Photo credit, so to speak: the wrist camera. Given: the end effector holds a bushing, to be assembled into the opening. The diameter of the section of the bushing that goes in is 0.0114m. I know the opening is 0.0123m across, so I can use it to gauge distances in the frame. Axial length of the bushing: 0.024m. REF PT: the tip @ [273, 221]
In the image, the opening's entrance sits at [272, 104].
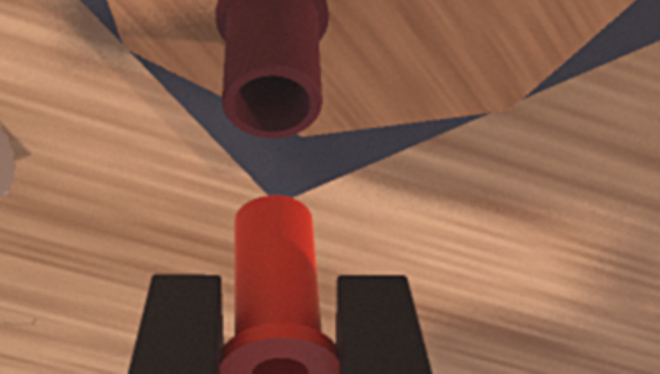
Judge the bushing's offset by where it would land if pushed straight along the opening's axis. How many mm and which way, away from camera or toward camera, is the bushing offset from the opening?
4.2 mm away from the camera.
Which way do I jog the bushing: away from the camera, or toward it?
toward
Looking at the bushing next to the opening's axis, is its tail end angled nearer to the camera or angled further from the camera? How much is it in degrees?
0°
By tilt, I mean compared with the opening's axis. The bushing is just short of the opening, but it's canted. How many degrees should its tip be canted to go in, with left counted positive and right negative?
-2°
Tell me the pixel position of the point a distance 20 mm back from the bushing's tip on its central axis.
[278, 347]
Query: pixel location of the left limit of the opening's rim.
[233, 104]
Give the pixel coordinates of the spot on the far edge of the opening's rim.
[272, 131]
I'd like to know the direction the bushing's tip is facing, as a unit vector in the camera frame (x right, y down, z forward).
[-0.01, -0.57, 0.82]
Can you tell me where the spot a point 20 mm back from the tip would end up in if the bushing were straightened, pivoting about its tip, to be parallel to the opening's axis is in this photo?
[273, 347]
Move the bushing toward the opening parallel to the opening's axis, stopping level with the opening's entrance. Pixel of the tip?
[273, 123]
